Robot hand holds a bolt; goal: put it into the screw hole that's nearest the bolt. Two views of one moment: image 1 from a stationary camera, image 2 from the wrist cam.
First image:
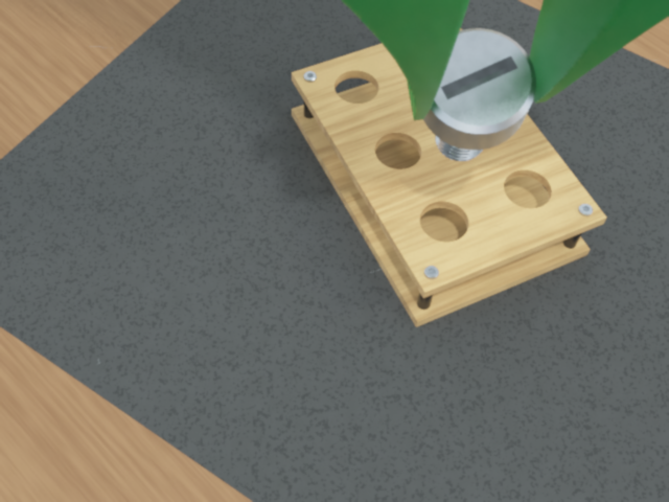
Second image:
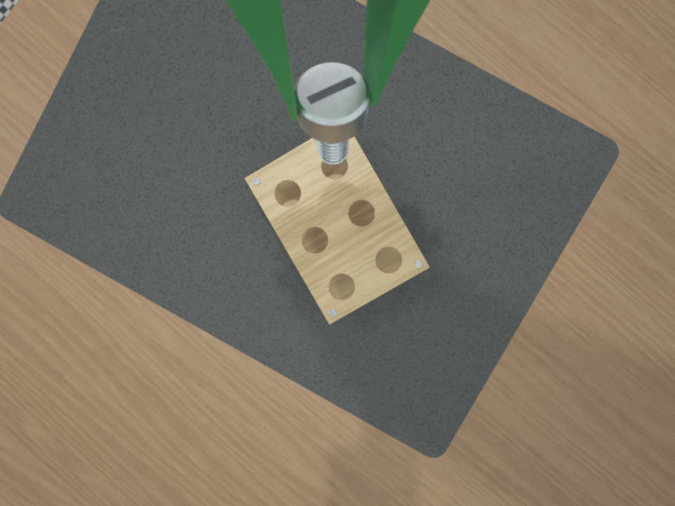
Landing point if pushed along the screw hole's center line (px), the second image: (336, 169)
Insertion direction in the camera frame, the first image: [-0.04, 0.54, 0.84]
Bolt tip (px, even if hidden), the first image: (460, 139)
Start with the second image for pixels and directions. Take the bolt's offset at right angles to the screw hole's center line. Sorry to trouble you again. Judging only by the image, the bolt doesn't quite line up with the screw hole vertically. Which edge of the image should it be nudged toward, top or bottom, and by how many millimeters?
Top, 2.1 mm
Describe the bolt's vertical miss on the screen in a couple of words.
Too far down
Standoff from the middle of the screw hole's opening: 41.9 mm
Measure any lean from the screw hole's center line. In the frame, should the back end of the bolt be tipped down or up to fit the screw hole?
down
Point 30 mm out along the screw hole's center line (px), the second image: (332, 153)
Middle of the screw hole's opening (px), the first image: (444, 221)
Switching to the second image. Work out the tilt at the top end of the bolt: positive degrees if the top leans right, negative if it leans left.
+2°
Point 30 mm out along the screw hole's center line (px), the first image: (457, 168)
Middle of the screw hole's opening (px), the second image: (334, 165)
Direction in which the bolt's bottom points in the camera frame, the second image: [0.00, 0.29, 0.96]
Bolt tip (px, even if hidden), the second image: (333, 151)
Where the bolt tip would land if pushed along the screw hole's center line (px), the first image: (441, 216)
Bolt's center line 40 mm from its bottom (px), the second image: (331, 95)
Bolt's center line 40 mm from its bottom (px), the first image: (477, 82)
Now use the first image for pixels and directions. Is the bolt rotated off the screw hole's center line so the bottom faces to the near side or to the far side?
Far side
